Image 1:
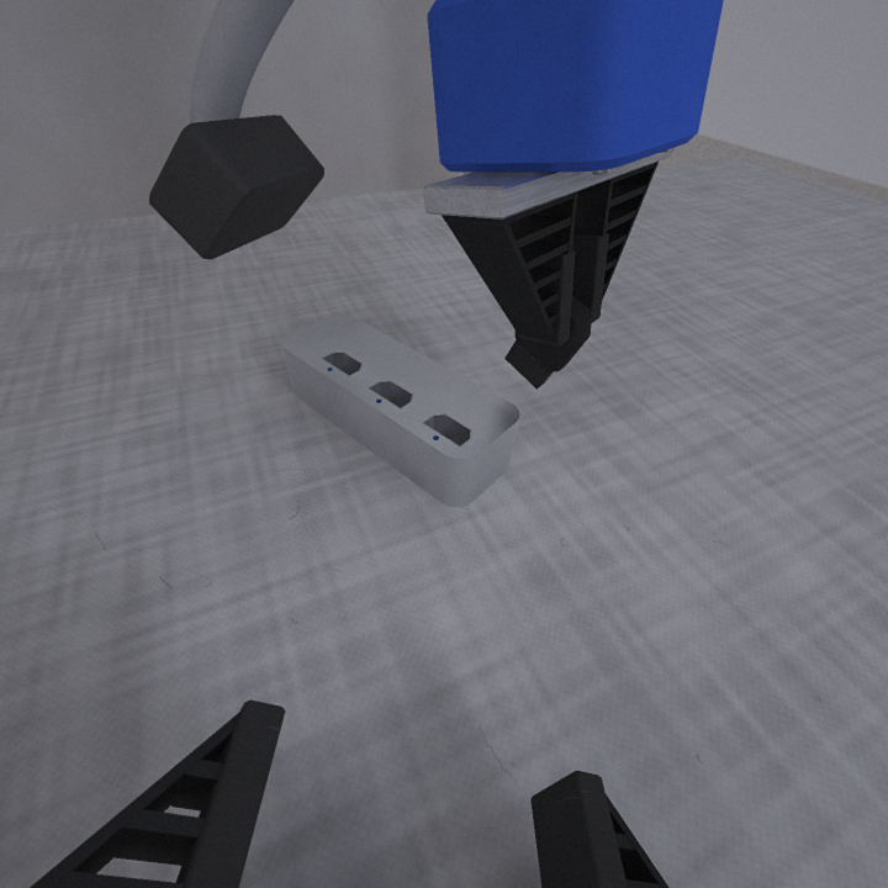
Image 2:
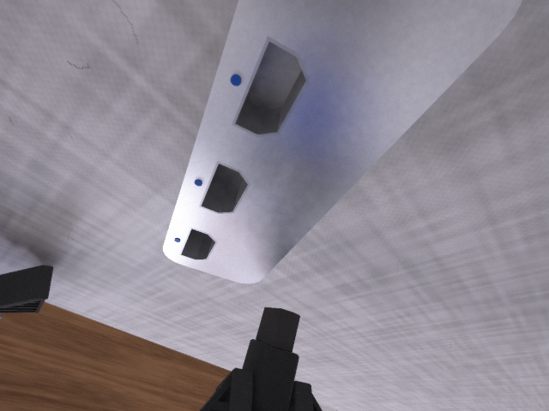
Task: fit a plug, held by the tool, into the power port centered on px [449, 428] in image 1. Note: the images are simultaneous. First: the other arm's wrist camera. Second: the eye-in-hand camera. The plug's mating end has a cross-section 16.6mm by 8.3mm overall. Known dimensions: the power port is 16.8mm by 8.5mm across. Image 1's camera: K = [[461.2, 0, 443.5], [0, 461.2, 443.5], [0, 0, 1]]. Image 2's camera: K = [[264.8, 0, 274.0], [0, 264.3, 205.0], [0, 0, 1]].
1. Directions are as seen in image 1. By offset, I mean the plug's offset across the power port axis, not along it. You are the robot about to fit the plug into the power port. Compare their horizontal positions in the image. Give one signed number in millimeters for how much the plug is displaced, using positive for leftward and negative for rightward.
-25 mm

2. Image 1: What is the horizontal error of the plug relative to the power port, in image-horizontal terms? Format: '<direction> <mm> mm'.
right 25 mm

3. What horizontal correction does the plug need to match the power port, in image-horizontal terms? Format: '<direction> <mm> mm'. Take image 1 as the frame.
left 25 mm

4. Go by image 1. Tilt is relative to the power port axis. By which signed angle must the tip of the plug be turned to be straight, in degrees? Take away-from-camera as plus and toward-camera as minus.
-13.3°

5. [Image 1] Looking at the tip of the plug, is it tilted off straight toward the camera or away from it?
Away

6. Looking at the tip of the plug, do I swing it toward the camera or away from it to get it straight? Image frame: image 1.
Toward

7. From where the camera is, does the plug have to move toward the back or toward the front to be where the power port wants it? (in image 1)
front

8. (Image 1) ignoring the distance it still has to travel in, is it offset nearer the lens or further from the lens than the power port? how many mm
further from the lens, 27 mm

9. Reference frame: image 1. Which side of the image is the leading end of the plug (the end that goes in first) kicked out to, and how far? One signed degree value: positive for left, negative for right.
16.6°

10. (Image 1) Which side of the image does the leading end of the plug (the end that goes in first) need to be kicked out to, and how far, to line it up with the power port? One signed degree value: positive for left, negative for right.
-16.6°
